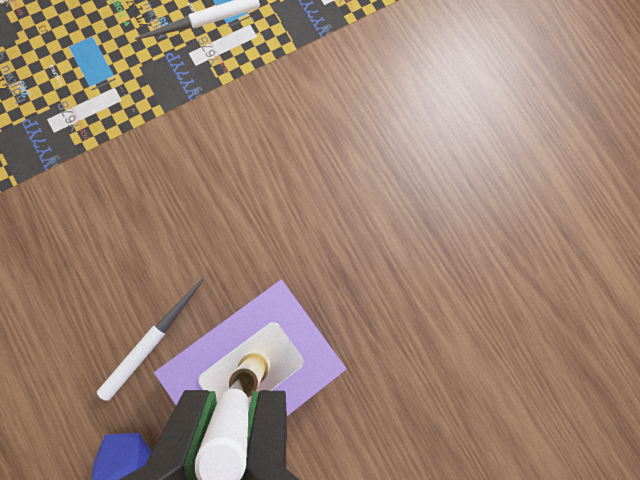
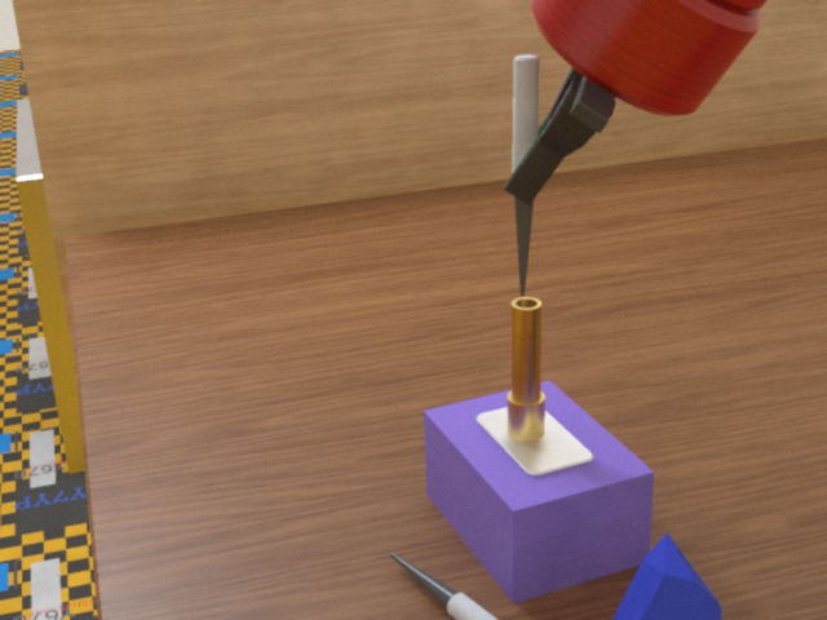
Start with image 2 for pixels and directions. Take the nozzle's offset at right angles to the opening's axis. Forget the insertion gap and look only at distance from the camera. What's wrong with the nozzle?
Too close to the camera.

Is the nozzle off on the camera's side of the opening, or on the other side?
the camera's side

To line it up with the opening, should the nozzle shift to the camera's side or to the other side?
the other side

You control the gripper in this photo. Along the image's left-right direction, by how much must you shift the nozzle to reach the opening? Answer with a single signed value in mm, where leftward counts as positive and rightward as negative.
-1.7 mm

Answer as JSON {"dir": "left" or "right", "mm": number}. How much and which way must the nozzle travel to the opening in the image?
{"dir": "right", "mm": 1.7}

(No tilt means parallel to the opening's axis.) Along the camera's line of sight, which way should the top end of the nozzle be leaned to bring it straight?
Toward the camera

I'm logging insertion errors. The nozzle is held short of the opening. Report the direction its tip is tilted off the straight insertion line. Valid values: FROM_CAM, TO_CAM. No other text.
TO_CAM
